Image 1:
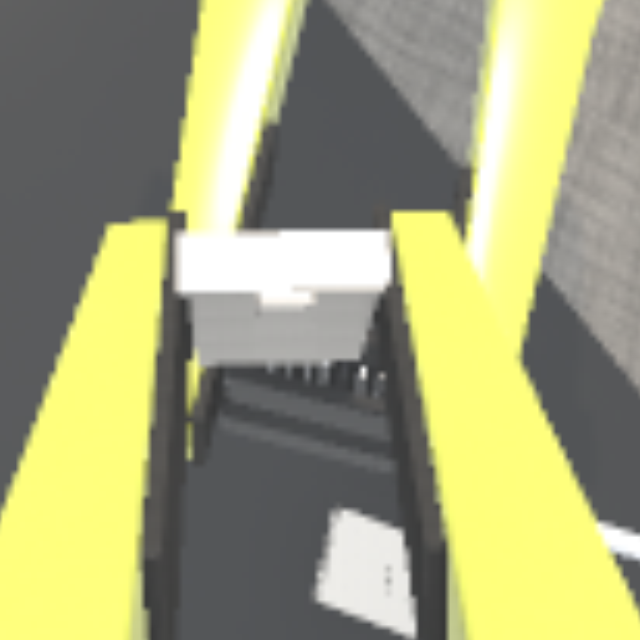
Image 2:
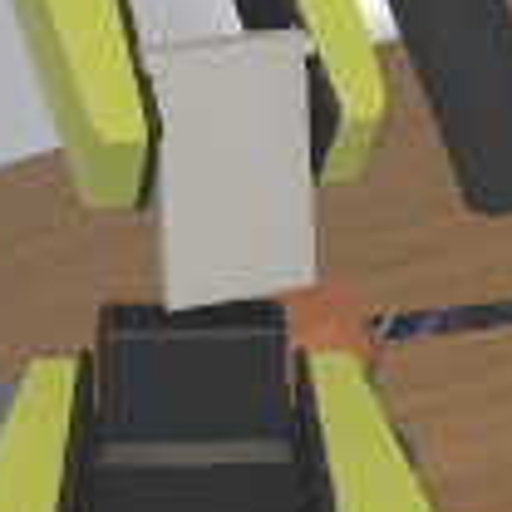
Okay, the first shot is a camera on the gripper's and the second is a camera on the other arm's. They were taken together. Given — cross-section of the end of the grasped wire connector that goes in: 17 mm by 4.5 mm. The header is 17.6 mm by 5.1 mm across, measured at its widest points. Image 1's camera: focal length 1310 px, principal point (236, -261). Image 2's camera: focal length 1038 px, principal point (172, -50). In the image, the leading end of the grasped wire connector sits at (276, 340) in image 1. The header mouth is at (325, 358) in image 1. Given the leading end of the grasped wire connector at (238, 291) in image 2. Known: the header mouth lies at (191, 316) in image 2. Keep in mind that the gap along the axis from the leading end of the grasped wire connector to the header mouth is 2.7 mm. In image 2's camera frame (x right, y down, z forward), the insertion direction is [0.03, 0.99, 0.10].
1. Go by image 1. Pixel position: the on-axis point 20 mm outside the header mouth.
(328, 308)
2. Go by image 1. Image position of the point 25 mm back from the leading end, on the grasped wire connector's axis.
(283, 270)
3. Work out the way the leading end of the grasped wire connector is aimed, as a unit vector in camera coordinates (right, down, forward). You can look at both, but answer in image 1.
[0.00, 0.61, 0.79]
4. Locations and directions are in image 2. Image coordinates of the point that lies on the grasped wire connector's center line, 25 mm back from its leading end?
(225, 68)
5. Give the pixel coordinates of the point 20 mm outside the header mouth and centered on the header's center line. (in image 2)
(186, 139)
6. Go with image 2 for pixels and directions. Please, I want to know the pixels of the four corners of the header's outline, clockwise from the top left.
(113, 307), (269, 304), (273, 325), (110, 328)
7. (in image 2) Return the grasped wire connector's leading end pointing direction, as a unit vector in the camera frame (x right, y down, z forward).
[0.06, 0.99, 0.12]
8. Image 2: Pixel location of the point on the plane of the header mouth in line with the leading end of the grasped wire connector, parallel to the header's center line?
(238, 314)
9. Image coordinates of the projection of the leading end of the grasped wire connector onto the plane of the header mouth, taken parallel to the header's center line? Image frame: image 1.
(277, 346)
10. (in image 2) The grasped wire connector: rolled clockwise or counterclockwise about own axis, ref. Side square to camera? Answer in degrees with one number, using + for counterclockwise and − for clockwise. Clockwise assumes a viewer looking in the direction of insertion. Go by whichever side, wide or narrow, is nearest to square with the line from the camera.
17
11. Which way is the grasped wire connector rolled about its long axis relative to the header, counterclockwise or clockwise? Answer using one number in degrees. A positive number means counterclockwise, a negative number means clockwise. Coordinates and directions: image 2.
15
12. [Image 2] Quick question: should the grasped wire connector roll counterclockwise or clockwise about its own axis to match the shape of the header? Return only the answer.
Clockwise
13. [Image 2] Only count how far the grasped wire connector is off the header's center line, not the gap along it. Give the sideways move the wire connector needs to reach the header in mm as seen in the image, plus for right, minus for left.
-5 mm
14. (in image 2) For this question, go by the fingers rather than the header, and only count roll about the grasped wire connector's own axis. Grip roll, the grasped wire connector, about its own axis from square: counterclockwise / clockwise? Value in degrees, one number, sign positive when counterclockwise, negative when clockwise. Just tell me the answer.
0
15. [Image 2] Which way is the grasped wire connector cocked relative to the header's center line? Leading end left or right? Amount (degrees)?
Right, 2°
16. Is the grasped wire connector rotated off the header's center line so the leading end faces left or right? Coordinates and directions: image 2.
Right
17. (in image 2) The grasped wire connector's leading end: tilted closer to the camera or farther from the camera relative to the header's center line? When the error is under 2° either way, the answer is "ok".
ok
